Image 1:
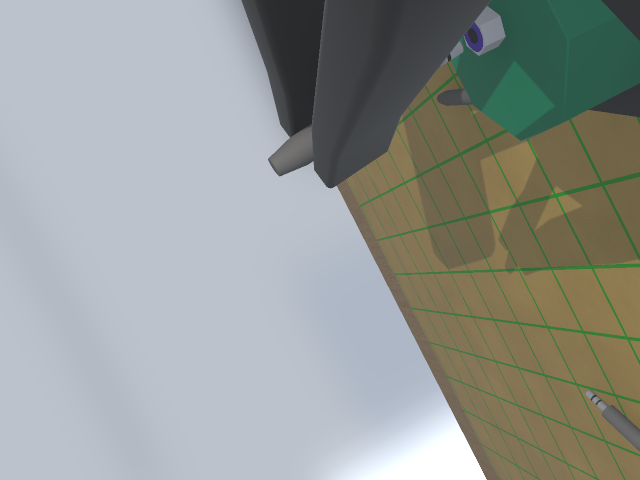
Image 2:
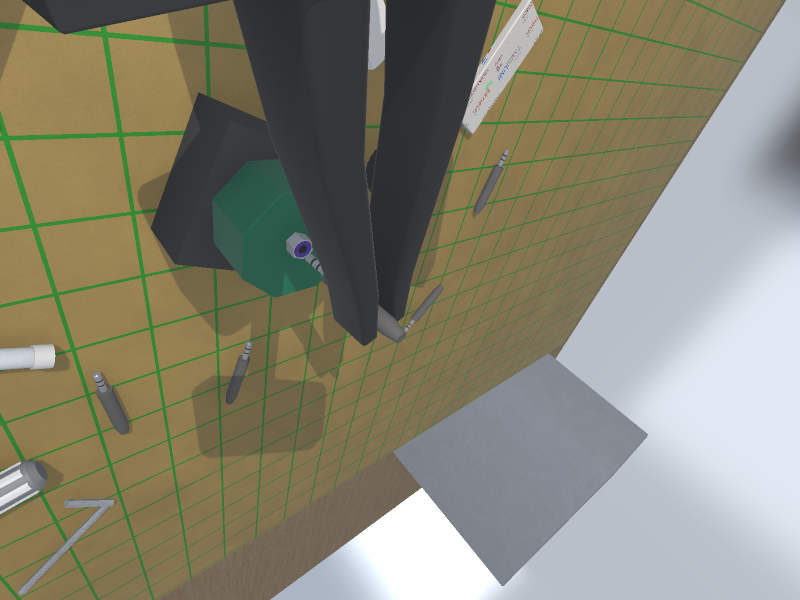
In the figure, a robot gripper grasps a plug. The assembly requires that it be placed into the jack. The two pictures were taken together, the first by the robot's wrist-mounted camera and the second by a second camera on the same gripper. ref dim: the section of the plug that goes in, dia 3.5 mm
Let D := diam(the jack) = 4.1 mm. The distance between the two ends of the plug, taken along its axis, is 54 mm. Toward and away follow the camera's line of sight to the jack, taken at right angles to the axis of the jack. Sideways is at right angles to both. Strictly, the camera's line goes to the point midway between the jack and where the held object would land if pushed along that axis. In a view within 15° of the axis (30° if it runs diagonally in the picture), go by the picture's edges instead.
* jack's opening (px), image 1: [473, 35]
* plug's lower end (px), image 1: [460, 45]
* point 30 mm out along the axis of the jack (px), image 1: [365, 87]
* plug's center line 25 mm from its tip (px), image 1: [376, 100]
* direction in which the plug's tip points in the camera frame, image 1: [0.82, -0.56, 0.13]
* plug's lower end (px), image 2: [307, 256]
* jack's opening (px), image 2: [302, 249]
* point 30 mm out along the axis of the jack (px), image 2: [344, 291]
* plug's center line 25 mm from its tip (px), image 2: [347, 291]
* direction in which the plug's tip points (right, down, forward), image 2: [-0.71, -0.58, 0.41]
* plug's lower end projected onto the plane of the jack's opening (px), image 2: [303, 252]
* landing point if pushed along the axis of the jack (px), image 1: [471, 39]
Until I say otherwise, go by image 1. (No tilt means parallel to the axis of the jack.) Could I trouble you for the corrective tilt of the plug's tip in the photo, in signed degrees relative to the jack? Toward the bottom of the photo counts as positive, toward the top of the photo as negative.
+7.2°
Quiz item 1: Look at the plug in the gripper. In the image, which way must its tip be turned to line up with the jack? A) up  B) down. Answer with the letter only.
B
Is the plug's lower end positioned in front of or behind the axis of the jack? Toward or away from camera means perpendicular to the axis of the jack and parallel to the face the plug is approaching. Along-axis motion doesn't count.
behind
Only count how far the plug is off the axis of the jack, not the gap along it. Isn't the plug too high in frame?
No
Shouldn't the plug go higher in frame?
Yes
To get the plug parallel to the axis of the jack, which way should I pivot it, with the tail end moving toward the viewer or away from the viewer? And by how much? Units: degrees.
toward, 0.9°
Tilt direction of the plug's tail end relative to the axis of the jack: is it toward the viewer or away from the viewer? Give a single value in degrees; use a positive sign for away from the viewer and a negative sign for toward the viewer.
+0.9
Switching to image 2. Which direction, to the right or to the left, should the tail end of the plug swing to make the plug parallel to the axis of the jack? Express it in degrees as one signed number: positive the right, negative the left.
-4.0
